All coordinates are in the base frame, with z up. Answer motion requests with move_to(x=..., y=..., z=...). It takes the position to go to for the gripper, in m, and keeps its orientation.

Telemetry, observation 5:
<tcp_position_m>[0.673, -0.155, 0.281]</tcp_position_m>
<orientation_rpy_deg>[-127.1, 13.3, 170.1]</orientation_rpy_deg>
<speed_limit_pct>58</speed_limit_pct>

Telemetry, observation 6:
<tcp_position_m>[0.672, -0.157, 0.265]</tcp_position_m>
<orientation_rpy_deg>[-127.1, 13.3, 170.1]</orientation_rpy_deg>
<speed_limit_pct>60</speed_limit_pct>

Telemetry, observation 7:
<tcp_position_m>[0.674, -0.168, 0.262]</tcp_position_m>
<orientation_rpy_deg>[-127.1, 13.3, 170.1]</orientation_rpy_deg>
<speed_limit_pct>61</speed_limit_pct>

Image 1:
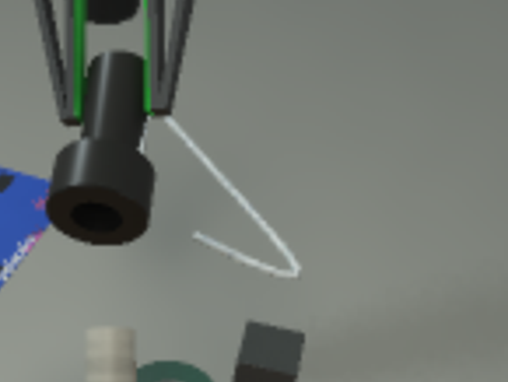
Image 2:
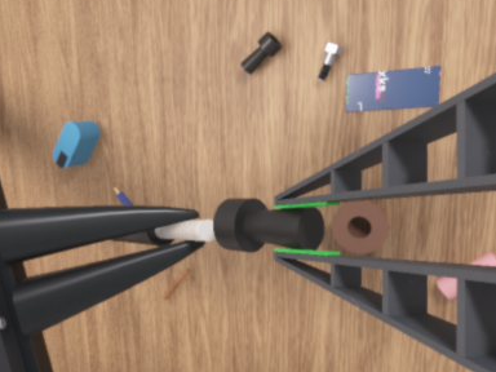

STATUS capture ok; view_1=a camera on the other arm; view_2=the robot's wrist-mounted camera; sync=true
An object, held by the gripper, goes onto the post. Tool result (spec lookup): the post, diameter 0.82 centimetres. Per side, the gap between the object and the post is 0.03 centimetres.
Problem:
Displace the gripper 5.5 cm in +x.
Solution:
move_to(x=0.729, y=-0.168, z=0.262)
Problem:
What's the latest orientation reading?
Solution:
[-127.1, 13.3, 170.1]
